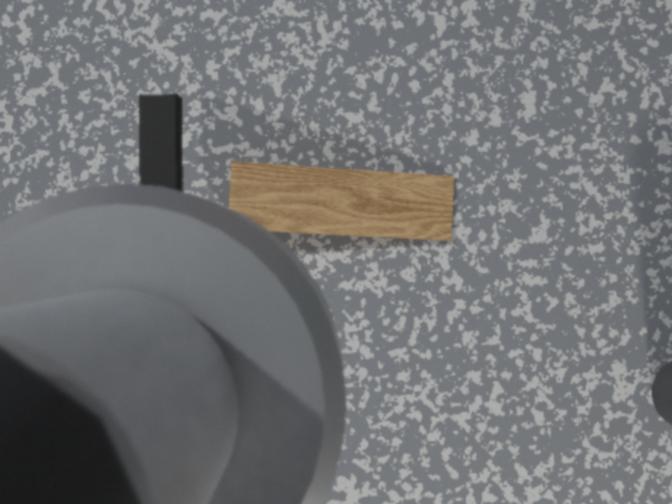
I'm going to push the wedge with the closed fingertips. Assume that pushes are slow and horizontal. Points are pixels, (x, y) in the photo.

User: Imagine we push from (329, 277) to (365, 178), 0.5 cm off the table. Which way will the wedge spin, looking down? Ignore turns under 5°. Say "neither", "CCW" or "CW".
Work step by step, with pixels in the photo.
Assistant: In the photo, it goes mostly up.
The center of mass is at (315, 200).
The push's line passes right of the center of mass.
Pushing up, right of the center of mass, turns it counterclockwise.
Answer: CCW
